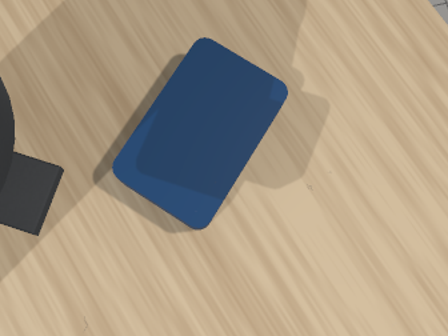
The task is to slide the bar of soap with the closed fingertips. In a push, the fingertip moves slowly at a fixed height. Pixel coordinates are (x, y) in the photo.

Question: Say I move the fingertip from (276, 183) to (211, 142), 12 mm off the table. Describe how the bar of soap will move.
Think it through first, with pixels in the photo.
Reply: In the photo, it goes mostly left.
The center of mass is at (201, 133).
The push's line passes through the center of mass.
Pushing left, through the center of mass, slides it with almost no turn.
Answer: It slides along with almost no turn.
